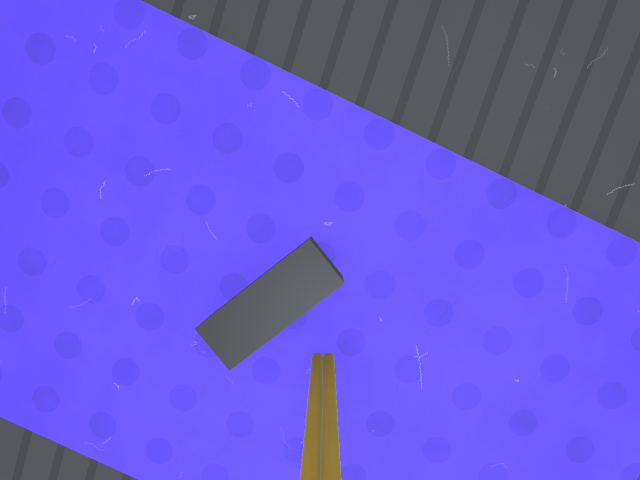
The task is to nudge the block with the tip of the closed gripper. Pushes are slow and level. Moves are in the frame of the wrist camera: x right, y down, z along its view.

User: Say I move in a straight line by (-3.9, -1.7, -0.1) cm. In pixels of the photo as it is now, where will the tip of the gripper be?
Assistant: (244, 330)

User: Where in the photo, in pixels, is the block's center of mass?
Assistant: (272, 300)

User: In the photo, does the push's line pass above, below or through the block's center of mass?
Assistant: Below it

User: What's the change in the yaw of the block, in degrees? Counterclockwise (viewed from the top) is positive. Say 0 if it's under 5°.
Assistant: -24
